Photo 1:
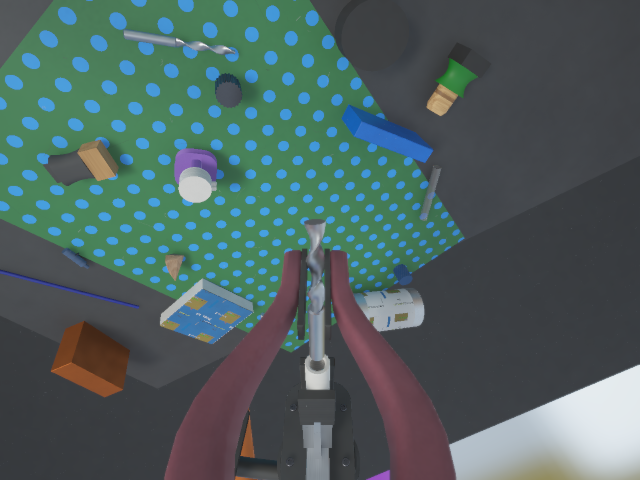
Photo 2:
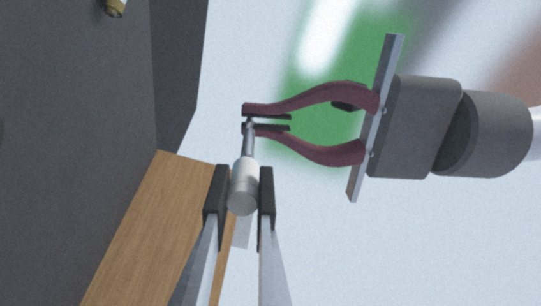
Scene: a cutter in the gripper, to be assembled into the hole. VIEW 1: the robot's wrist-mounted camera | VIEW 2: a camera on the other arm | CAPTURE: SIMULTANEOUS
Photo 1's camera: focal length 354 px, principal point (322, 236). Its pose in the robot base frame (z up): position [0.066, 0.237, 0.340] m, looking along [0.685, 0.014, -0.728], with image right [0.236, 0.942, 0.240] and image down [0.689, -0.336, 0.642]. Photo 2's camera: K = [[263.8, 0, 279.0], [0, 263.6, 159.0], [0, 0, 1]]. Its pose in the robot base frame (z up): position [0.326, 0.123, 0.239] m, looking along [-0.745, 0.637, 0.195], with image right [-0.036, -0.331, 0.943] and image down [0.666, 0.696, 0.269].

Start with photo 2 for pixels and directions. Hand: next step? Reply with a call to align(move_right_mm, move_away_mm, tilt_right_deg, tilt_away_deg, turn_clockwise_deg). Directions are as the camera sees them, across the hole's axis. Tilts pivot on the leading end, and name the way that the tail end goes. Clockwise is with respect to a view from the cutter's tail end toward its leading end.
align(0.0, 0.1, 0, 0, 0)
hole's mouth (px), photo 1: (317, 362)
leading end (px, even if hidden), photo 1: (317, 355)
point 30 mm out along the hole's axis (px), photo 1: (316, 327)
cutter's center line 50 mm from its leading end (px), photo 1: (315, 287)
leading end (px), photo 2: (246, 160)
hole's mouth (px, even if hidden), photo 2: (245, 167)
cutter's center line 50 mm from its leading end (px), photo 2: (250, 125)
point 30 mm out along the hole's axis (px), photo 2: (248, 142)
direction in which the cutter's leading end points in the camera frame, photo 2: [0.06, 0.48, -0.88]
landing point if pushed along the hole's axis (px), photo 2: (245, 167)
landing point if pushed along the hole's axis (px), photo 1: (317, 363)
